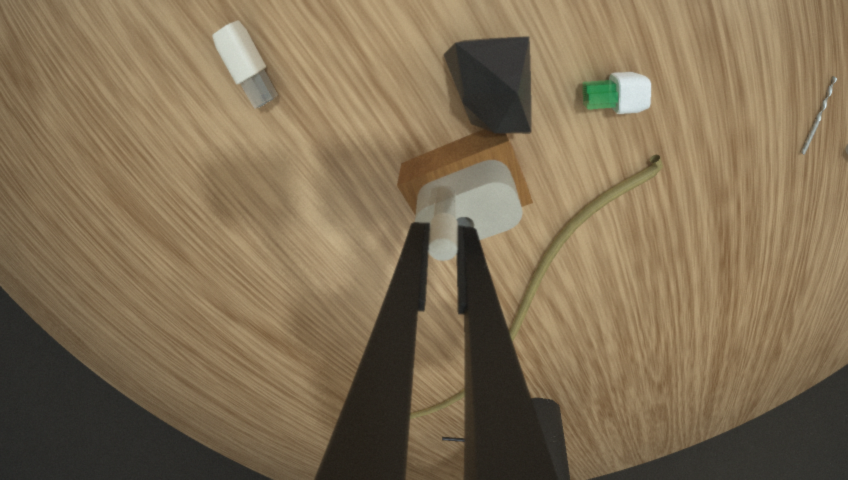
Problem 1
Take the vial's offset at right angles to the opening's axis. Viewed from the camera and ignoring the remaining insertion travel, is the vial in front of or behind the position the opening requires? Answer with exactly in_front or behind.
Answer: in_front

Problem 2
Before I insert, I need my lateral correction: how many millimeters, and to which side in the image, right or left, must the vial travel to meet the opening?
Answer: 7.0 mm, right

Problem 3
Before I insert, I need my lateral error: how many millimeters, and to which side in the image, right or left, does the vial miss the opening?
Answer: 7.0 mm, left

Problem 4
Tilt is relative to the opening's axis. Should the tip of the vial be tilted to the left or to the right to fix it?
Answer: The tip should be tilted to the left.
